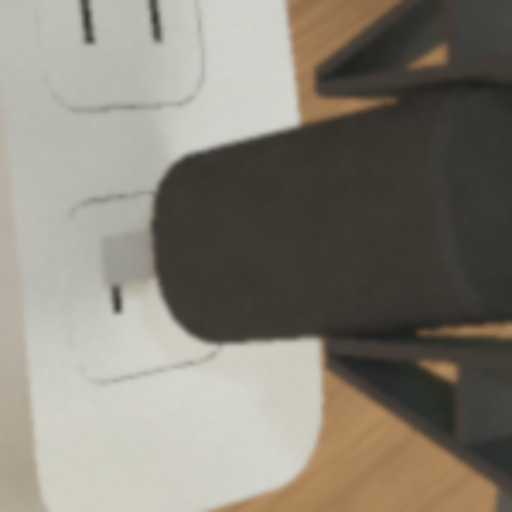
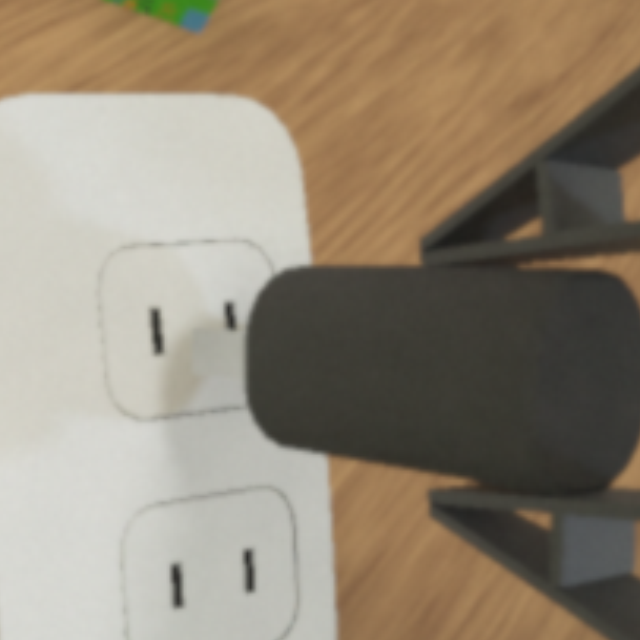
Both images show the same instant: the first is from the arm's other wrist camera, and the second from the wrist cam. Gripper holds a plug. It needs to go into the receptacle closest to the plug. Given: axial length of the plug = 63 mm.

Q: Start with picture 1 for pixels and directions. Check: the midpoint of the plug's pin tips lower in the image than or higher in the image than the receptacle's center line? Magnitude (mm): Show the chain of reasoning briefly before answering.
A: Tip at [144, 259], receptacle at [150, 283]
Gap along the axis ≈ 3.2 mm
Pushed straight in, it lands at [128, 259]
Its miss has a component of 23.7 px up in the image
Scale that way ≈ 7.38 px/mm
Offset = 23.7 / 7.38 = 3.2 mm
So: Higher, 3.2 mm
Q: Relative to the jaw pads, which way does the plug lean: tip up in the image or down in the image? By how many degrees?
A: Down, 5°
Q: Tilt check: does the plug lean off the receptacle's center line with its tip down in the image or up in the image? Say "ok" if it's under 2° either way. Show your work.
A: Tip at [144, 259]
50 mm back along its center line: [423, 214]
If it were straight, that would be at [450, 251]
The difference has a component of 36.0 px up in the image
At about 9.51 px/mm, that's 36.0 / 9.51 = 3.8 mm
Its rear end leans asin(3.8 / 50) = 4° that way, so its tip points down in the image
So: Down
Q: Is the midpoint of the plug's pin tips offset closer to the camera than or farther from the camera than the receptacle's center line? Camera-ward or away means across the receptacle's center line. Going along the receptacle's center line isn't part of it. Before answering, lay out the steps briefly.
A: Picture 1: tip at [144, 259], receptacle at [150, 283]
Picture 2: tip at [230, 350], receptacle at [194, 327]
Let g be the gap along the axis, d the offset away from picture 1's camera, and s the offset downward in picture 1
s ≈ -3.2 mm
In picture 1 it looks -0.8 mm out along the axis: 0.68 g + 0.74 d + 0.01 s = -0.8
In picture 2 it looks 4.8 mm out along the axis: 0.54 g - 0.84 d + 0.08 s = 4.8
Solving: g = 3.2 mm, d = -4.0 mm
So: Closer
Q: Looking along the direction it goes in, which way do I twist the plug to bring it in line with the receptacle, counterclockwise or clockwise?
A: Twist it 4° counterclockwise.
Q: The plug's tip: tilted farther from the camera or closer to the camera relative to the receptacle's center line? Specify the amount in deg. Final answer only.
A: Farther, 5°
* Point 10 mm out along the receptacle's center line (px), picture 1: [201, 282]
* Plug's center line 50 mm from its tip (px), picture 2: [505, 374]
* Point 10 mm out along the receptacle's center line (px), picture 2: [234, 324]
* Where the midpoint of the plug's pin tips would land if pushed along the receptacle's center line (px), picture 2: [217, 350]
